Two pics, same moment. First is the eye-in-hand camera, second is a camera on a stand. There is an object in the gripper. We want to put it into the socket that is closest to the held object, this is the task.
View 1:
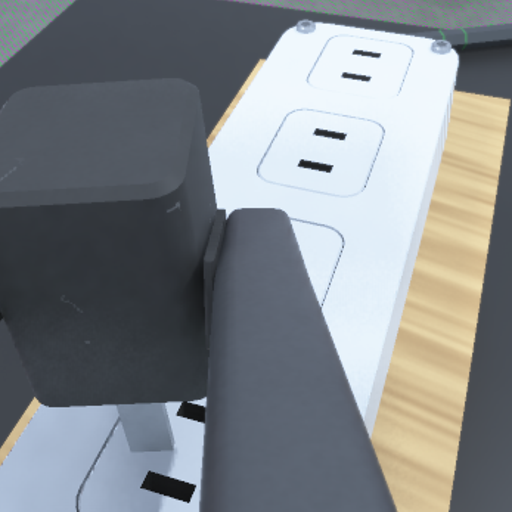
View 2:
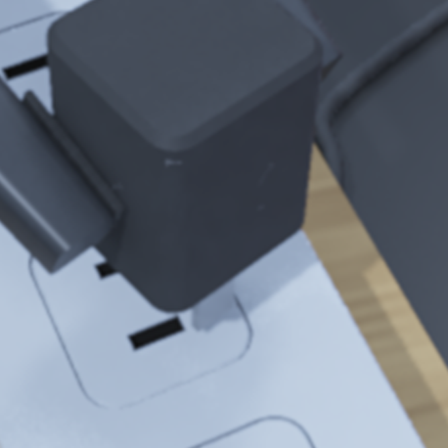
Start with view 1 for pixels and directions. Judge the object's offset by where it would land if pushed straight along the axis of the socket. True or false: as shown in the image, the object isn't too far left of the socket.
False
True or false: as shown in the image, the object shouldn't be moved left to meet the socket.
True
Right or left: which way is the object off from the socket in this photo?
It's off to the left.
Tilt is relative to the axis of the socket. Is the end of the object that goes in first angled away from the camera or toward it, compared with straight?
toward
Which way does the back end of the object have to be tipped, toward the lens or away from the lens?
Toward the lens
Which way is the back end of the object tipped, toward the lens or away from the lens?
Away from the lens
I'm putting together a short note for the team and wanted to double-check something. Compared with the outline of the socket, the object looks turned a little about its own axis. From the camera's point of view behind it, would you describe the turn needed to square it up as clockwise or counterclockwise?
Clockwise
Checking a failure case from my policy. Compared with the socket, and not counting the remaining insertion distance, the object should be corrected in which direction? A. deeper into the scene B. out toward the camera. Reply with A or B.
B
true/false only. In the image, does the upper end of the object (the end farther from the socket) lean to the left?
true
